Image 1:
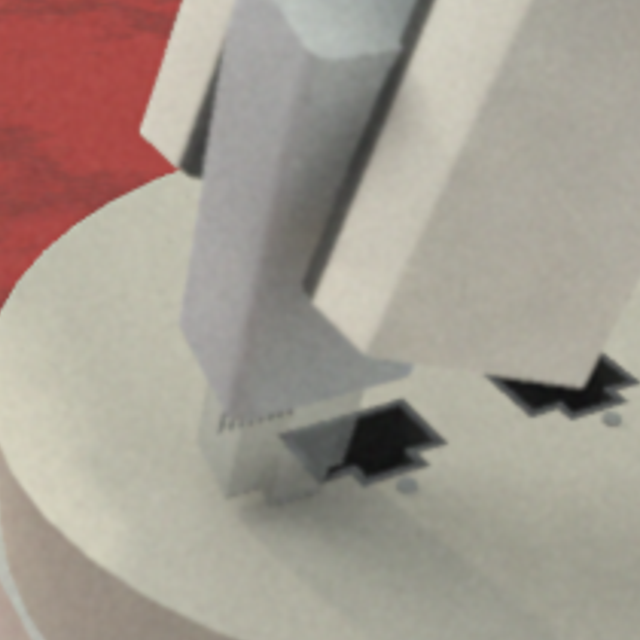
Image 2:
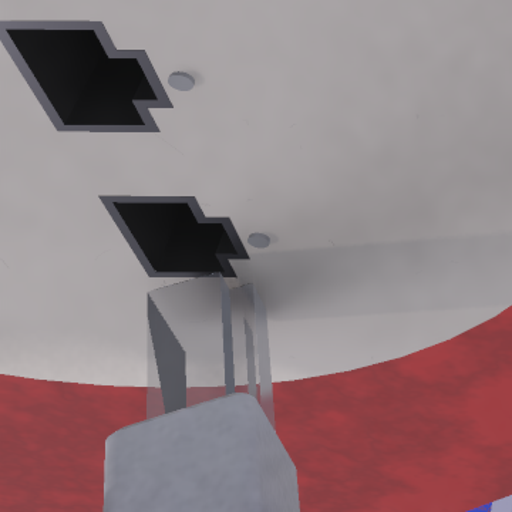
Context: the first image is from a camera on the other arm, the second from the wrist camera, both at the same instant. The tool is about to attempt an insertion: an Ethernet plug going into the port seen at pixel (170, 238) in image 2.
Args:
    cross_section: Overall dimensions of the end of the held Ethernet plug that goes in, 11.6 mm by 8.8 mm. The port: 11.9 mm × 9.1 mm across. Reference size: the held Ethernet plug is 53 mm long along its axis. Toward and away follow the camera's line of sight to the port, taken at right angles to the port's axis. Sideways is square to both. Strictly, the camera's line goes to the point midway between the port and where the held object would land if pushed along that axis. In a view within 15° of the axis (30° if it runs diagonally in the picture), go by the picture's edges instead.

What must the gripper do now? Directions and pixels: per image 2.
Tilt the Ethernet plug's back end 17° left and 10° farther from the camera, pivoting on its tip. Move the Ethernet plug 5.1 mm left and 8.6 mm closer to the camera. Then slide it straight in.
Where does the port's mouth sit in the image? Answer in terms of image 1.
(362, 439)
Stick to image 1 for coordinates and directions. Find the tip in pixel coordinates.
(269, 454)
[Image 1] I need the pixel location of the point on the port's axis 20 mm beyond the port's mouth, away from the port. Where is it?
(368, 254)
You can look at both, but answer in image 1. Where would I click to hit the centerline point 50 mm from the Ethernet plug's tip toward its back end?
(380, 19)
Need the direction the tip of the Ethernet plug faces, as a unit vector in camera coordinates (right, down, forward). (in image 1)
[-0.25, 0.66, 0.71]
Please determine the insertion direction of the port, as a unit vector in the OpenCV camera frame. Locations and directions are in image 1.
[-0.06, 0.86, 0.50]
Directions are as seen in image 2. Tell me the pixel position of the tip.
(202, 311)
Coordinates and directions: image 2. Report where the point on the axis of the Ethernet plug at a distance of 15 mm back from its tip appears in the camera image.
(206, 450)
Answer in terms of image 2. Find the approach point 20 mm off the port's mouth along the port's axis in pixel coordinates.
(85, 446)
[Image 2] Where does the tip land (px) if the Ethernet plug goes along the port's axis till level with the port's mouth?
(208, 293)
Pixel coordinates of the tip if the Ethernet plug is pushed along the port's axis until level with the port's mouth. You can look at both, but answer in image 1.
(269, 471)
